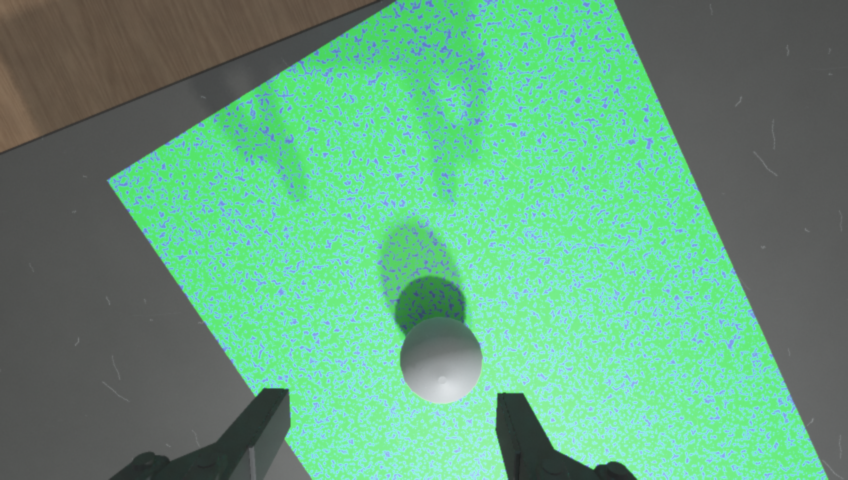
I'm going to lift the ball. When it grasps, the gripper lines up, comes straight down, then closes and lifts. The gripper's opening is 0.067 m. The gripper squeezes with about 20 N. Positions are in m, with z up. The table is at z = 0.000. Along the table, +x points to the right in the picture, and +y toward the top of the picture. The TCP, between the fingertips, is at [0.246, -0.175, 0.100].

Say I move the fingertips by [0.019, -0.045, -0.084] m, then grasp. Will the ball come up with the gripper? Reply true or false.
false

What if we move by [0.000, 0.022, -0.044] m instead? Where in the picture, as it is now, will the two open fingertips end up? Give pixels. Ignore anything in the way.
[321, 300] and [480, 303]

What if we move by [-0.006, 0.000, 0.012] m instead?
[255, 429] and [481, 434]
